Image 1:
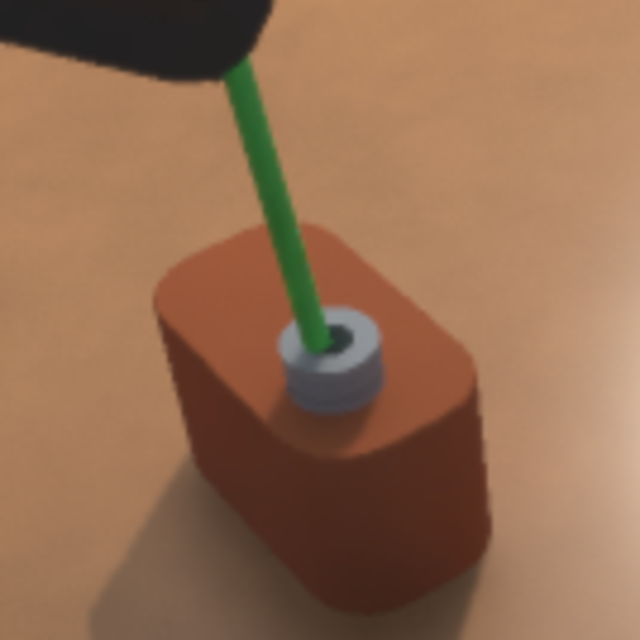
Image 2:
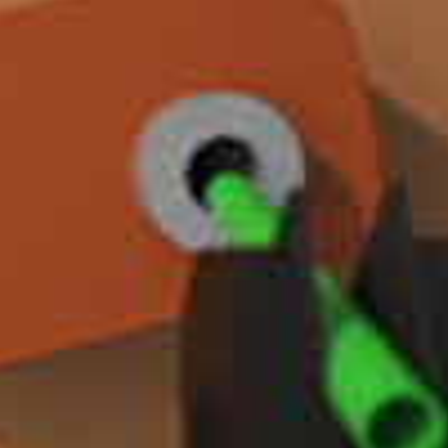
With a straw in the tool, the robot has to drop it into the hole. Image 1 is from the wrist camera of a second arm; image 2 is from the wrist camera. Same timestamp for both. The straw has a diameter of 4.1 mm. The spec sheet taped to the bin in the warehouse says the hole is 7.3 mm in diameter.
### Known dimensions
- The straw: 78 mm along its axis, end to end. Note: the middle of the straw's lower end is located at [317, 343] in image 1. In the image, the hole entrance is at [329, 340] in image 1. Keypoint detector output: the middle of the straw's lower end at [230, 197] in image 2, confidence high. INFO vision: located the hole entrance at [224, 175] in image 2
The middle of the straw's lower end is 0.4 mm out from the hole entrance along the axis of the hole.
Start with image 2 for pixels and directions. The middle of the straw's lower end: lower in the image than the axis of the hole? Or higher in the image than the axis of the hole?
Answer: lower

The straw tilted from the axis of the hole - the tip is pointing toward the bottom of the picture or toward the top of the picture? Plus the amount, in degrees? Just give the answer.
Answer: 4° up

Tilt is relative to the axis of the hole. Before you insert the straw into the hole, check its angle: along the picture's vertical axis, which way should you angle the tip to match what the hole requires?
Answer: Down

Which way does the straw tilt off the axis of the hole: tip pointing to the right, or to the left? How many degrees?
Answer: 5° right

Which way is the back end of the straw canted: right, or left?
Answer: It's canted left.
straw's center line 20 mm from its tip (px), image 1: [282, 227]
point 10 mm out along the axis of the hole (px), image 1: [319, 285]
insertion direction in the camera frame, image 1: [0.07, 0.65, 0.75]
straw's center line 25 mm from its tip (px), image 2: [265, 245]
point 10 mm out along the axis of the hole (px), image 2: [247, 183]
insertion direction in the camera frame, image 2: [-0.03, -0.02, 1.00]
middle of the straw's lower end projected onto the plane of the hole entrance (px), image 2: [229, 197]
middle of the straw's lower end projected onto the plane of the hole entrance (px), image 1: [317, 345]
